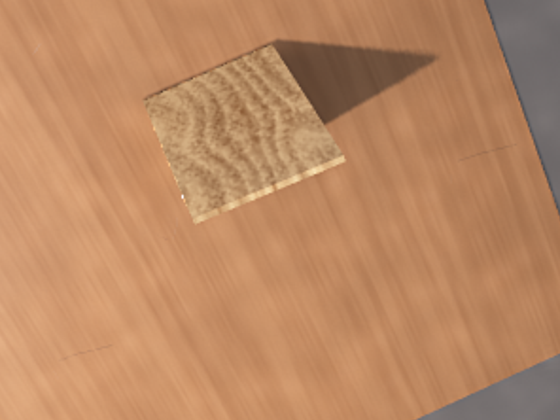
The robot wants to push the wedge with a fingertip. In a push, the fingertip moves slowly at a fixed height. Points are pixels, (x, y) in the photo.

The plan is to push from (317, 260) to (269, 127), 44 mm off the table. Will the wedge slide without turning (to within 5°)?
No.
